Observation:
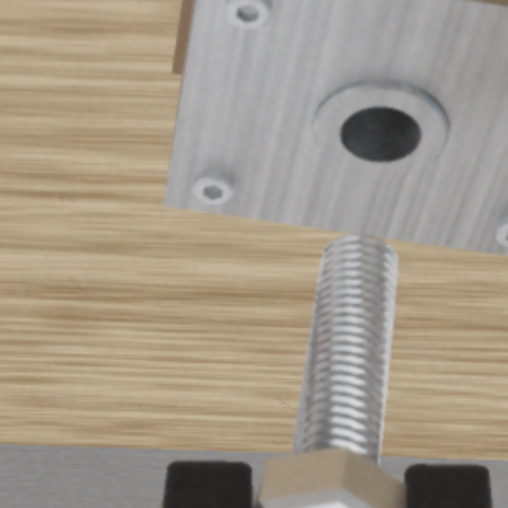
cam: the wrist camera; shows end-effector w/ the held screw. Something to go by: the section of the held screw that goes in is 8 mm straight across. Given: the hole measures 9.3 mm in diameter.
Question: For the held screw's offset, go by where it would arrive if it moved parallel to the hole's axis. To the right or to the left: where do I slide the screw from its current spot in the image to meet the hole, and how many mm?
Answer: To the right, 2 mm
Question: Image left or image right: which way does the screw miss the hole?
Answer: Image left
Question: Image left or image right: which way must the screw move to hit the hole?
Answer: Image right
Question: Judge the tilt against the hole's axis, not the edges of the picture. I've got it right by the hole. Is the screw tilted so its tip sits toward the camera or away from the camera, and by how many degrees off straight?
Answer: Tip away from the camera, 9.1°
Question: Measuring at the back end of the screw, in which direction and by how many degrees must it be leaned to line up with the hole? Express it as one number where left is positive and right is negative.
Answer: -3.4°
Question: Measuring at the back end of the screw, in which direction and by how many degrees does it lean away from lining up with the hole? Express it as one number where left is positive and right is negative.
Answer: +3.4°
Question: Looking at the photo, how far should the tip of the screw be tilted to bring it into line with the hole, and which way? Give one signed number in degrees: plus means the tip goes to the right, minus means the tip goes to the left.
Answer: -3.4°
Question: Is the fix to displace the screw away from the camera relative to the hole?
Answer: Yes
